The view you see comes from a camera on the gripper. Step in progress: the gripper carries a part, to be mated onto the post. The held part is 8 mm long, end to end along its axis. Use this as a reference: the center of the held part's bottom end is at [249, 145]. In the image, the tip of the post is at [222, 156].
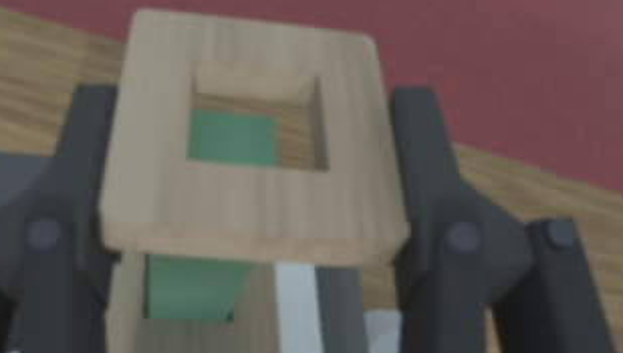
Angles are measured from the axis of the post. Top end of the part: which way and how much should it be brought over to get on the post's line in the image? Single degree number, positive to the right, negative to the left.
3°

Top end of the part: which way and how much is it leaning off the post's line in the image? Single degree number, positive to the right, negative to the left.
-3°

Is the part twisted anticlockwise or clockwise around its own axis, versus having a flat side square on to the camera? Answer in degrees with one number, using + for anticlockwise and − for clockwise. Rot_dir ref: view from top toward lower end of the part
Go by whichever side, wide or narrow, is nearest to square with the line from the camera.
11

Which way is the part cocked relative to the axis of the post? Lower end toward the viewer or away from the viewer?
Toward

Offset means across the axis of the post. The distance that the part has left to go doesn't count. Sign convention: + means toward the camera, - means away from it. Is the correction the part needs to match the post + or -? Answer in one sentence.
The correction is +.

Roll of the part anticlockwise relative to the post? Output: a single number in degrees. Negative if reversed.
-3

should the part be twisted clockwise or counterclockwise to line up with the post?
counterclockwise

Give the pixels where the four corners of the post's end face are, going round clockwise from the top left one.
[169, 108], [272, 116], [279, 207], [165, 201]

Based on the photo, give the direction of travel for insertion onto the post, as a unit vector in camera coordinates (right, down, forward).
[-0.19, 0.62, 0.76]

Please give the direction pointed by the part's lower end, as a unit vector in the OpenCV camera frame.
[-0.15, 0.68, 0.72]

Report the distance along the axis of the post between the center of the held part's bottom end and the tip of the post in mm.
4 mm

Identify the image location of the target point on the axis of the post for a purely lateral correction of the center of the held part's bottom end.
[226, 143]

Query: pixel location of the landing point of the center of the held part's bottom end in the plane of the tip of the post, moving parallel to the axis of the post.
[245, 158]

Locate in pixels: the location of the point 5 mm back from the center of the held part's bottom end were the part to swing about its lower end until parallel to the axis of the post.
[255, 127]
